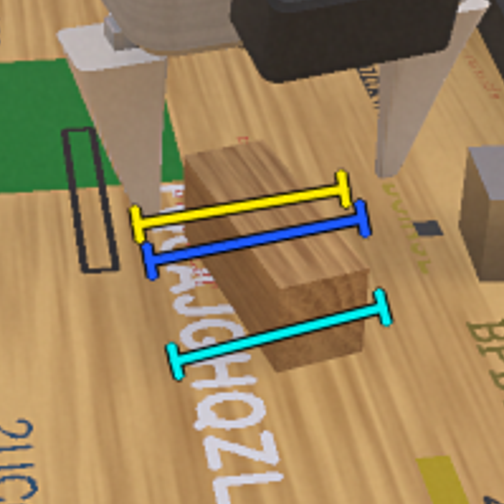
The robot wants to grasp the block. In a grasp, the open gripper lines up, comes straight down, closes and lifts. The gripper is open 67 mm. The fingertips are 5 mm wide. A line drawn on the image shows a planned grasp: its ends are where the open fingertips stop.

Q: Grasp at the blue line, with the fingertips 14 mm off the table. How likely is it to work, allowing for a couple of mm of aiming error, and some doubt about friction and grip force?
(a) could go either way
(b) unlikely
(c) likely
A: c
